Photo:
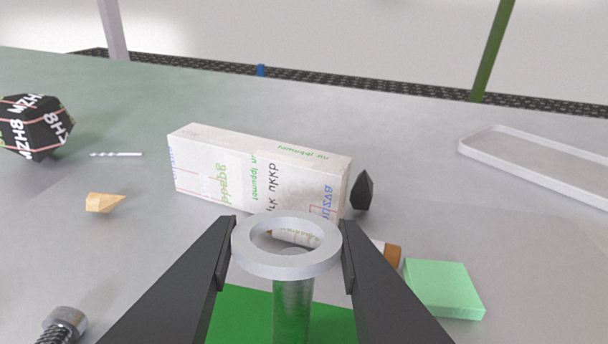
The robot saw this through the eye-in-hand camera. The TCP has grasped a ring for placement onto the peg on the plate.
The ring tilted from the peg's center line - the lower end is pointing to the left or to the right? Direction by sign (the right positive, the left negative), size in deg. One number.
0
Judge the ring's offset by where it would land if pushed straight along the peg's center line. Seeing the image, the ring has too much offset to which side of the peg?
The left
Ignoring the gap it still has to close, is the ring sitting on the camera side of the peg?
Yes
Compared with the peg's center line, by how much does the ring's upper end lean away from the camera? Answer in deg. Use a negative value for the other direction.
+11
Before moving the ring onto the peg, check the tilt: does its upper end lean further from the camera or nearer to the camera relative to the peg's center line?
Further
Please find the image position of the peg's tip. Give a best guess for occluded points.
(294, 262)
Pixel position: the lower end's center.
(286, 246)
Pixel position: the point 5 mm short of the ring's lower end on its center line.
(287, 234)
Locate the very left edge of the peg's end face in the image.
(272, 261)
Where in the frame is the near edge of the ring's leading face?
(284, 281)
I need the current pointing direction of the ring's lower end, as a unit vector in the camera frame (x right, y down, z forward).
[-0.05, 0.94, 0.33]
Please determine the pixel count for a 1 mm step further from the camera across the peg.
1.8
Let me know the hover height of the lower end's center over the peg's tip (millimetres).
15.2 mm
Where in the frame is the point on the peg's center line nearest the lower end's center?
(296, 234)
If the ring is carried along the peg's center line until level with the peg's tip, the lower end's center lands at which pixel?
(285, 274)
